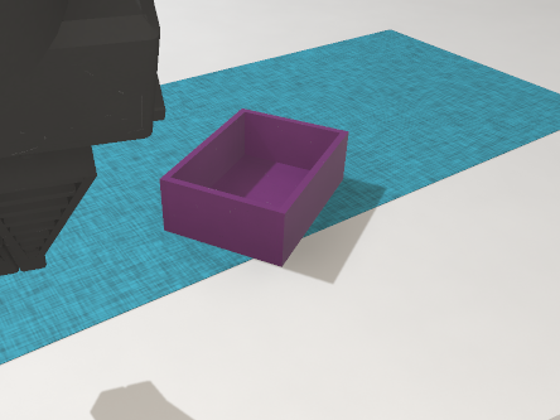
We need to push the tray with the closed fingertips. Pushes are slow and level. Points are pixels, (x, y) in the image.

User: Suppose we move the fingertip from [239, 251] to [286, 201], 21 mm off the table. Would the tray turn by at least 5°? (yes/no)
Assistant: yes
